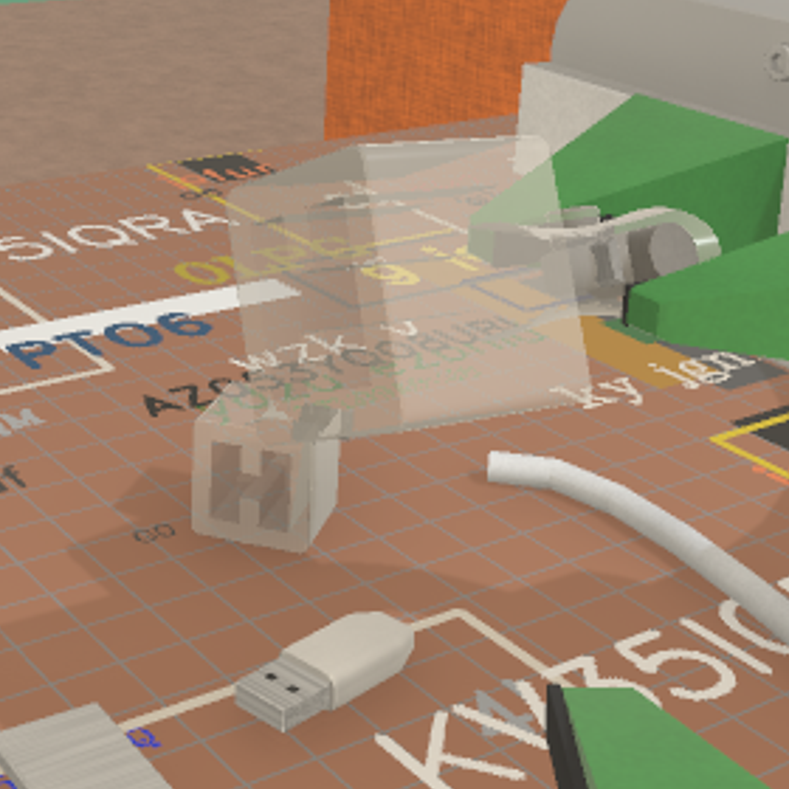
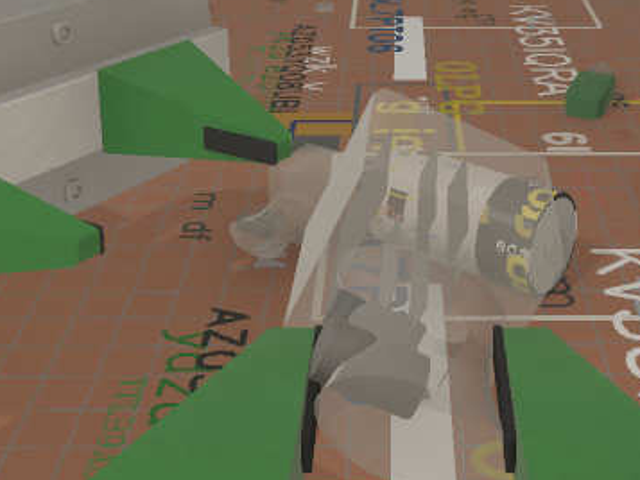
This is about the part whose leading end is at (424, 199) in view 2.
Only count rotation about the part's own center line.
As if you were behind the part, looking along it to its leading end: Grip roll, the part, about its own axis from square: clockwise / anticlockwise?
clockwise

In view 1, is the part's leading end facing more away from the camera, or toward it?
toward

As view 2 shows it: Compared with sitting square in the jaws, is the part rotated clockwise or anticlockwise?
clockwise

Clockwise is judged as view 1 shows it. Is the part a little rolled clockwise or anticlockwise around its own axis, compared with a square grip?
anticlockwise
